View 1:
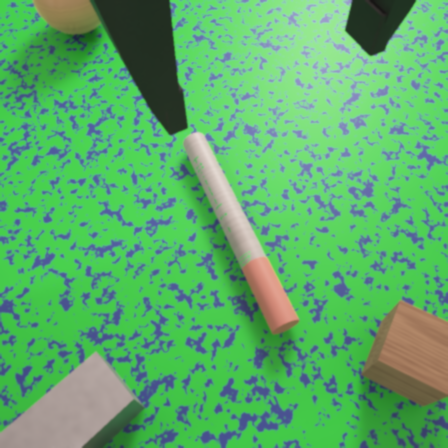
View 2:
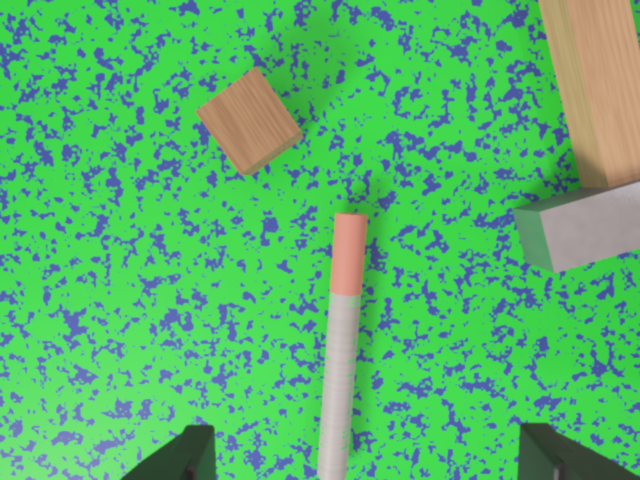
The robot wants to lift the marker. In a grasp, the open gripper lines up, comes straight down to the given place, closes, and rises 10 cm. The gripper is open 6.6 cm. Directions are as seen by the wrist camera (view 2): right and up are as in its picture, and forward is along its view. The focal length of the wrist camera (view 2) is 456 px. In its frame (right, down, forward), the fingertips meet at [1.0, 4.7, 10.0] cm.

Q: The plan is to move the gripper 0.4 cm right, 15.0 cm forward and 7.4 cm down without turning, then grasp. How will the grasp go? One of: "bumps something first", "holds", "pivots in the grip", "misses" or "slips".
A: holds

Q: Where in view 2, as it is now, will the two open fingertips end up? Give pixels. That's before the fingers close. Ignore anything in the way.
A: [286, 462] and [406, 461]

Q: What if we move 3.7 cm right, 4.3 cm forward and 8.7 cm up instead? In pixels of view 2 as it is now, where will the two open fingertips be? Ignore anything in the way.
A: [365, 115] and [575, 114]
